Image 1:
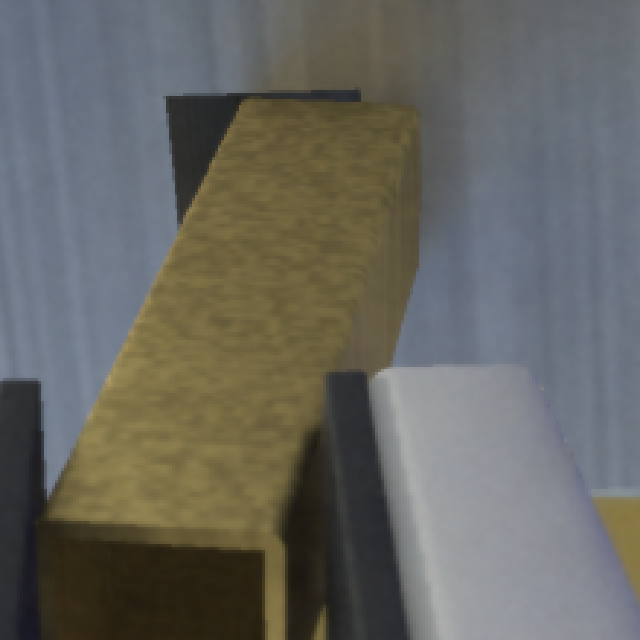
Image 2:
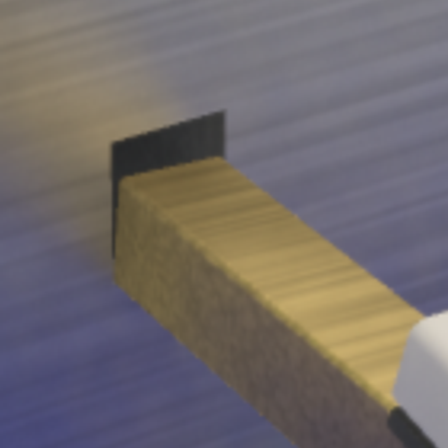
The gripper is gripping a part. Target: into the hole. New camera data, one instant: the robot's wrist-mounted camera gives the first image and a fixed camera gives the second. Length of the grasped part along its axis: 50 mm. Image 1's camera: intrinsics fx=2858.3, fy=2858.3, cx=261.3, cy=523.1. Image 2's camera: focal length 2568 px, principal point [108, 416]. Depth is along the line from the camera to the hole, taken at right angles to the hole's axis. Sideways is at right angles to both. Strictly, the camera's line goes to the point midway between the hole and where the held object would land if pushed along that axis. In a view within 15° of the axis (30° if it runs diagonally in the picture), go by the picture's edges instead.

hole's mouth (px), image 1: [270, 186]
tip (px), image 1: [329, 187]
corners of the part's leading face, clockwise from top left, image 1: [238, 97], [421, 104], [418, 276], [241, 267]
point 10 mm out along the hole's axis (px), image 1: [241, 253]
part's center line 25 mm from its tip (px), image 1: [259, 373]
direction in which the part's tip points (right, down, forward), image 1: [0.15, -0.46, 0.88]
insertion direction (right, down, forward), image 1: [0.15, -0.46, 0.88]
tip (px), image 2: [168, 221]
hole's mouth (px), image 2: [169, 184]
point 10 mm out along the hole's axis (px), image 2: [234, 237]
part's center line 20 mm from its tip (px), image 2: [303, 333]
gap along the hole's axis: 0.1 mm
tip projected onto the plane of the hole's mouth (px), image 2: [167, 220]
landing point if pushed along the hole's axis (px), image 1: [329, 186]
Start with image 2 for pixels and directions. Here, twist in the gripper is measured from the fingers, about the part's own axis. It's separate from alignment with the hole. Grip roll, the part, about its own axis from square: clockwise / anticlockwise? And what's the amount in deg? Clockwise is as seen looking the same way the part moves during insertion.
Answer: 0°
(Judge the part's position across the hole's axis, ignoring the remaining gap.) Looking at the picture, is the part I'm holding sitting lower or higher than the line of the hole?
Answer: lower
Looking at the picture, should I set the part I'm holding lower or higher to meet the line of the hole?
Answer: higher
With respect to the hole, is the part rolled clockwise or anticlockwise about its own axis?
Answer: clockwise
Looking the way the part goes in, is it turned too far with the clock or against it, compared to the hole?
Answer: With it
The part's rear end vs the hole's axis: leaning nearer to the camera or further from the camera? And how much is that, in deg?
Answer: 0°
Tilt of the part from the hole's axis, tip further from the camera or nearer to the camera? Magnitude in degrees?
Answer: 0°
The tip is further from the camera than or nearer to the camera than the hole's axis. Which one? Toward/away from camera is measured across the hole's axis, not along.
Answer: further
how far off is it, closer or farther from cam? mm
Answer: farther, 2.4 mm
